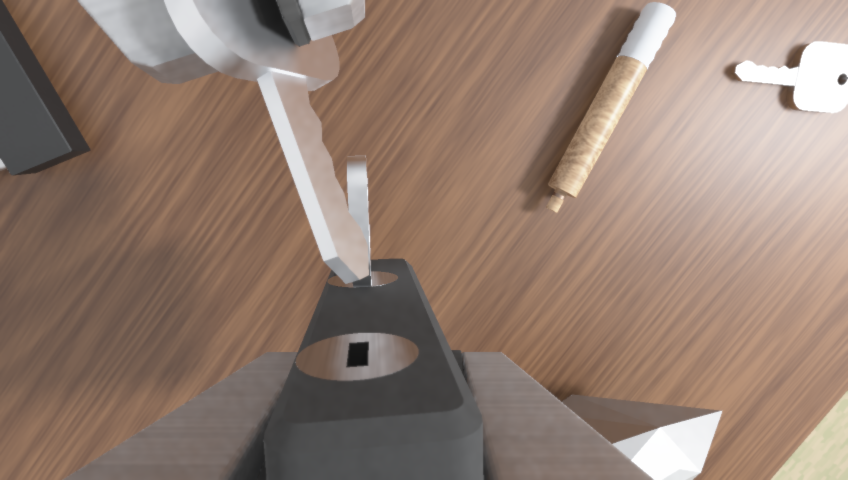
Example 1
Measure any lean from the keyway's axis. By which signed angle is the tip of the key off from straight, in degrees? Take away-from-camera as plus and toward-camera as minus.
-8°
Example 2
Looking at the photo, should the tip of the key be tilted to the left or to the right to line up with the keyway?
To the left.
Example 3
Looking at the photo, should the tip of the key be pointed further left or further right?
It should be pointed further left.
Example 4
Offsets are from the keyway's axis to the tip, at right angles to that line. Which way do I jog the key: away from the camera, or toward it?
toward
